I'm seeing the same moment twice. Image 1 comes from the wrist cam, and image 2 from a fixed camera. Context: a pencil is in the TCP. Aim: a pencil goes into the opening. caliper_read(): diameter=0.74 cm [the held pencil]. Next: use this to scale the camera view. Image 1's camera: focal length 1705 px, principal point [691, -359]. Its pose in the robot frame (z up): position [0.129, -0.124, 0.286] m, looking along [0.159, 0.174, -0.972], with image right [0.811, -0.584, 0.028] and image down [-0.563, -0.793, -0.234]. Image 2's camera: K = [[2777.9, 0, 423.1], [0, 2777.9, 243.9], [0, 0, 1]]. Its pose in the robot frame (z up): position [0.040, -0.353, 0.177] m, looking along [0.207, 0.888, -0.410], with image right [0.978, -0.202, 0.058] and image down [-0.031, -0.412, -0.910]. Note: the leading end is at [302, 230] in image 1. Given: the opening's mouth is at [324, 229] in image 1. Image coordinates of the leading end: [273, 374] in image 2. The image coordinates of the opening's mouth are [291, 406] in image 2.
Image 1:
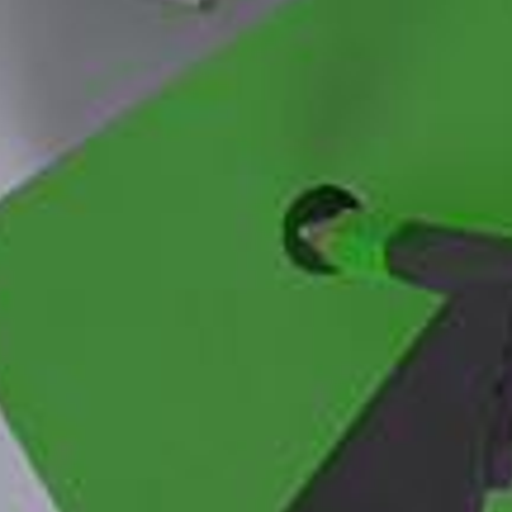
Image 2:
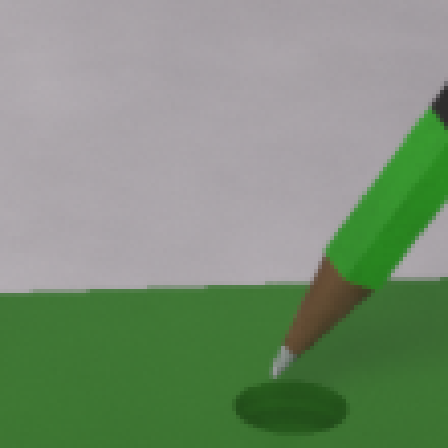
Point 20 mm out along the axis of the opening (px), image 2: [299, 218]
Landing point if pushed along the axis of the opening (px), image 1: [307, 227]
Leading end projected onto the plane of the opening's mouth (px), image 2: [272, 400]
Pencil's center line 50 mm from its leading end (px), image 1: [468, 265]

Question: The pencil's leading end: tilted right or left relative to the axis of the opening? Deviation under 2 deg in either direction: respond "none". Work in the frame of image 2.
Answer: Left

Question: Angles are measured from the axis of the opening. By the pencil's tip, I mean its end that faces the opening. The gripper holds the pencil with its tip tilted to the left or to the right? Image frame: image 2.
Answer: The tip is tilted to the left.
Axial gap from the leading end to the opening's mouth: 3 mm

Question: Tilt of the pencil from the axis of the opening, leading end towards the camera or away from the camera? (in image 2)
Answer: Away

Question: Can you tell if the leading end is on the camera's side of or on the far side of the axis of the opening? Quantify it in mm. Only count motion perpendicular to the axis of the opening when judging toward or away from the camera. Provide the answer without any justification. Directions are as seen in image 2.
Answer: Far side, 1 mm
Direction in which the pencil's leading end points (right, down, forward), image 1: [-0.53, 0.21, 0.82]
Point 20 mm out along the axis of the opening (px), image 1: [293, 247]

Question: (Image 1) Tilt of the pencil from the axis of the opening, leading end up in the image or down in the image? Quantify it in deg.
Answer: Down, 1 deg
